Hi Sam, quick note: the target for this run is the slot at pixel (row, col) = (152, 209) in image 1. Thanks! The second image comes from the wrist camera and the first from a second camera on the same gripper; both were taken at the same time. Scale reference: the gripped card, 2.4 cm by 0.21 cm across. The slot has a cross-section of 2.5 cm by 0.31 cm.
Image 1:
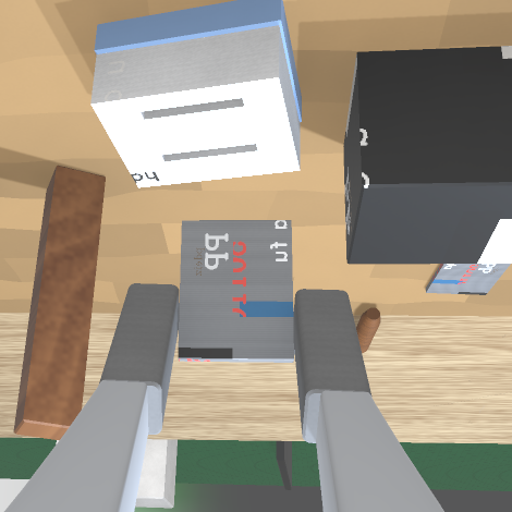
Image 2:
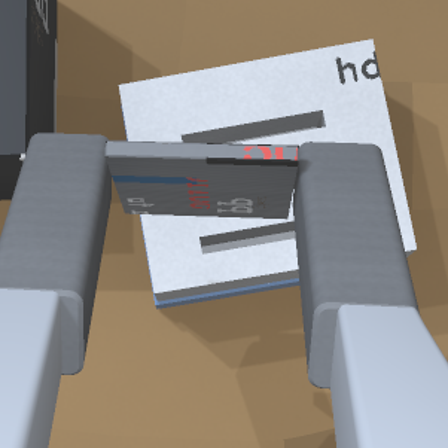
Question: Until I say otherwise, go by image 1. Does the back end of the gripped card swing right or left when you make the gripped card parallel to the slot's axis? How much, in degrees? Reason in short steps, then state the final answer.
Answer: Leading end at [236, 221]
30 mm back along its center line: [235, 351]
If it were straight, that would be at [232, 348]
The difference has a component of 3.6 px right
At about 4.83 px/mm, that's 3.6 / 4.83 = 0.7 mm
Its back end leans asin(0.7 / 30) = 1° that way, so its leading end points left
Answer: Left, 1 deg
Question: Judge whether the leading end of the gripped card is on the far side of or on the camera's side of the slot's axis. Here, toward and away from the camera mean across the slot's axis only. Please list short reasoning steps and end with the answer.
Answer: Image 1: leading end at [236, 221], slot at [209, 152]
Image 2: leading end at [206, 209], slot at [253, 130]
Let g be the gap along the axis, d the offset away from image 1's camera, and s the offset to the right in image 1
s ≈ 7.1 mm
In image 1 it looks 14.7 mm out along the axis: 0.82 g + 0.57 d - 0.01 s = 14.7
In image 2 it looks -12.6 mm out along the axis: 0.23 g + 0.97 d - 0.1 s = -12.6
Solving: g = 31.8 mm, d = -19.8 mm
Answer: Camera's side
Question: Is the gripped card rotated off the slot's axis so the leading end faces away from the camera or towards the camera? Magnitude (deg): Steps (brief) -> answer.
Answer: Leading end at [236, 221]
30 mm back along its center line: [235, 351]
If it were straight, that would be at [232, 348]
The difference has a component of 3.4 px away from the camera
At about 1.72 px/mm, that's 3.4 / 1.72 = 2.0 mm
Its back end leans asin(2.0 / 30) = 4° that way, so its leading end points towards the camera
Answer: Towards, 4 deg
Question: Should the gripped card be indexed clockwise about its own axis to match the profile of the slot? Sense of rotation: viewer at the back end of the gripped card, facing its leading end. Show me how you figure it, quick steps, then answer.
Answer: Across its leading end, its midline runs from [182, 222] to [291, 221]
Matched to the slot, that would run from [183, 227] to [290, 216]
So it's rolled about 12° clockwise
Answer: No
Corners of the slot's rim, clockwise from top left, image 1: [161, 155], [255, 143], [258, 150], [164, 161]
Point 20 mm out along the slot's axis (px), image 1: [206, 220]
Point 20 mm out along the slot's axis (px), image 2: [257, 102]
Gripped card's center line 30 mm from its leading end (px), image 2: [201, 154]
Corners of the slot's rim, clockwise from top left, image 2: [181, 135], [322, 109], [326, 126], [184, 151]
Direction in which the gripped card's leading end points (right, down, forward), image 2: [0.12, 0.24, 0.96]
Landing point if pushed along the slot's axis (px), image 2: [205, 240]
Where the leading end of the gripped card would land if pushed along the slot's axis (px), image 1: [239, 104]
